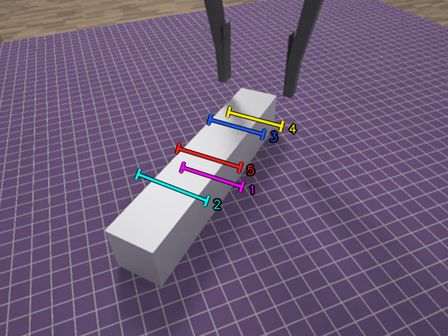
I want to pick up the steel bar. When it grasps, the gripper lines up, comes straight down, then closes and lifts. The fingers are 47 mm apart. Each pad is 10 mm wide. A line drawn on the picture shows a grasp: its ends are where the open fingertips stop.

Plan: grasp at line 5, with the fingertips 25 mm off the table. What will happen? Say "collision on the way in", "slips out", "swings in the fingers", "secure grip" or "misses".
secure grip
